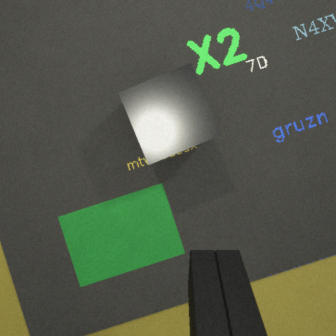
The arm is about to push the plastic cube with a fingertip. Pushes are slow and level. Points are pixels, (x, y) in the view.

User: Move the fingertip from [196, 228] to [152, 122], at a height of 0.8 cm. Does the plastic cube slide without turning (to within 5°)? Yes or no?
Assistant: No
